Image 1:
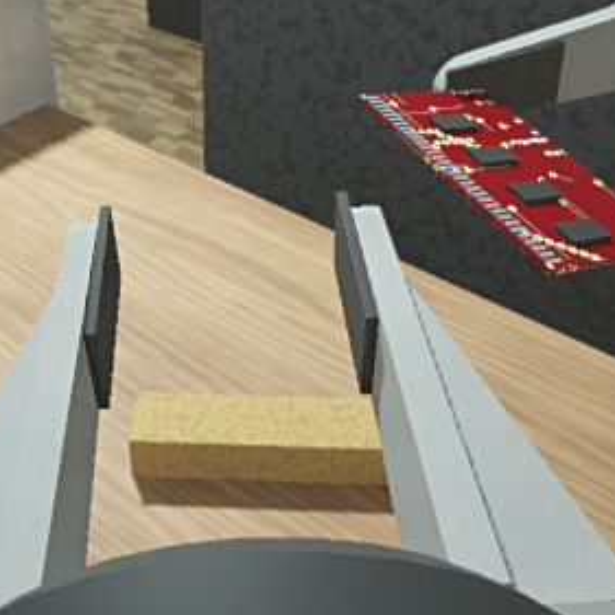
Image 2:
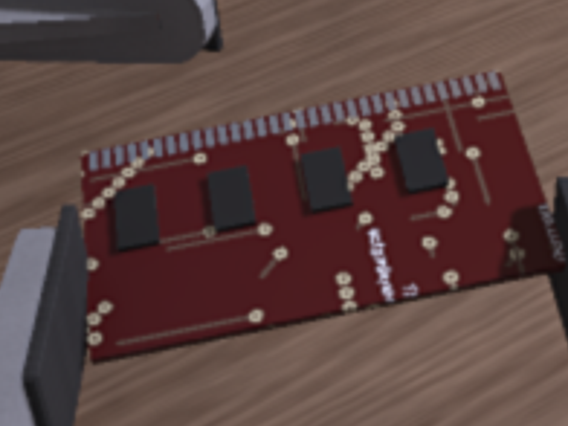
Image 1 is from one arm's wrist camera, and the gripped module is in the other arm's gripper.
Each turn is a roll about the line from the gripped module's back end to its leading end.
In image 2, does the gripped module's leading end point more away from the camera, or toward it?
away
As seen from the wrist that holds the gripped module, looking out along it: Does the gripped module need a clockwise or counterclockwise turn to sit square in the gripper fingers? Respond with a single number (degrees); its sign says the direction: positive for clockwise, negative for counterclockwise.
+5
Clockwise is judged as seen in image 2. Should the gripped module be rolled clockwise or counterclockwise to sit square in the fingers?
clockwise
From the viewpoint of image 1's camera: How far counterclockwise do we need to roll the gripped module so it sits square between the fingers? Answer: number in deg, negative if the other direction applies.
+5
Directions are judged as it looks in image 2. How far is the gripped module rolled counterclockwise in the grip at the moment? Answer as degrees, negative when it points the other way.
+5
